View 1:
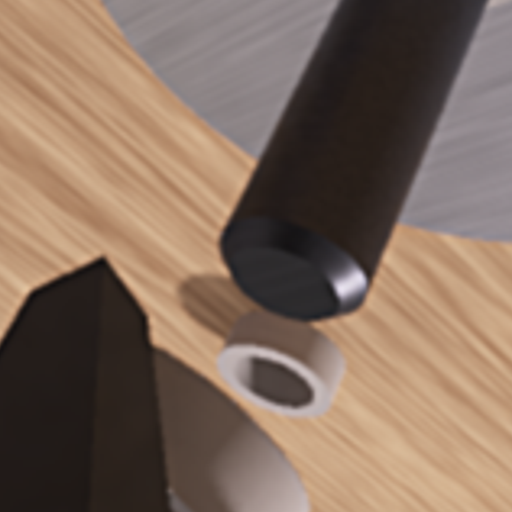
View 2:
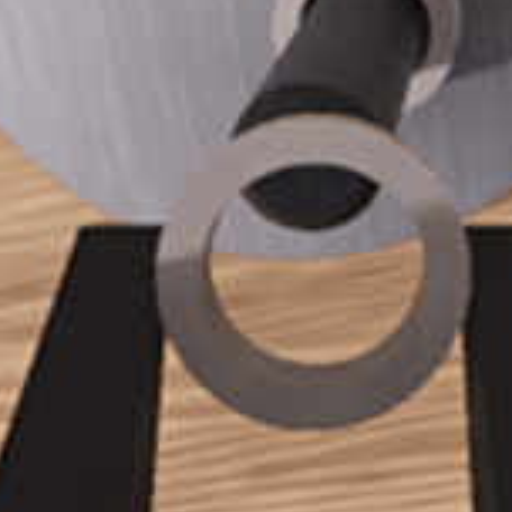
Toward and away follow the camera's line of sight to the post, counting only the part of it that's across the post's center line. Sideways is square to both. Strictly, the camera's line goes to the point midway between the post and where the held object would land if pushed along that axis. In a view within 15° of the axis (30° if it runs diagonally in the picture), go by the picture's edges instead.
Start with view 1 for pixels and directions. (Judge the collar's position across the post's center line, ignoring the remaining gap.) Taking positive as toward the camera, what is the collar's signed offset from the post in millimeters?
+3.6 mm

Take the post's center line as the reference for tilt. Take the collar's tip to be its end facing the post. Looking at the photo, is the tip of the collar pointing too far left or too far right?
It's pointing too far right.

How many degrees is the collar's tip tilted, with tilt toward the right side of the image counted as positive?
14°

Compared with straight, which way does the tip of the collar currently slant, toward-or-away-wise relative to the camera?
Toward the camera

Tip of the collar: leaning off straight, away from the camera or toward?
Toward

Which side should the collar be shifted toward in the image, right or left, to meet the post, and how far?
Right, 1.8 mm
